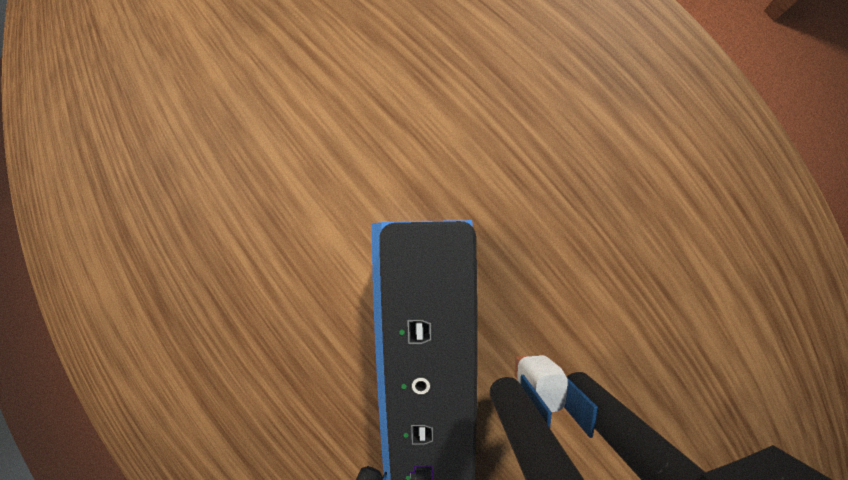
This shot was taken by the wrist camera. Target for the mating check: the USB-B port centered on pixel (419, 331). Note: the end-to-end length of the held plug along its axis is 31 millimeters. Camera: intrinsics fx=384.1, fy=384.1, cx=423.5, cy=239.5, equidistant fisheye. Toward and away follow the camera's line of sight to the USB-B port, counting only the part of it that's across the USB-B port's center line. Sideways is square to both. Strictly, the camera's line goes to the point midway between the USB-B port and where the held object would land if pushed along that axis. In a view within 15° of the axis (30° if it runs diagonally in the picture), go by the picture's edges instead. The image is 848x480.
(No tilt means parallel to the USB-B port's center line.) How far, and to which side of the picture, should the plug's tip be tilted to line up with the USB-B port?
2.4° to the right
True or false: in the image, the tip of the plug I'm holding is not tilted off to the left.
False
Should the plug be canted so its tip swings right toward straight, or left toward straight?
Right
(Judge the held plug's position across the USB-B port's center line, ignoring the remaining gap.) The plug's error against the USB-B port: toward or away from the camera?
Away
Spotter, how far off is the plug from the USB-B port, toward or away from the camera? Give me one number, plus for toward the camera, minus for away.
-29 mm
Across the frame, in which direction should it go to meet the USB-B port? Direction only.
left
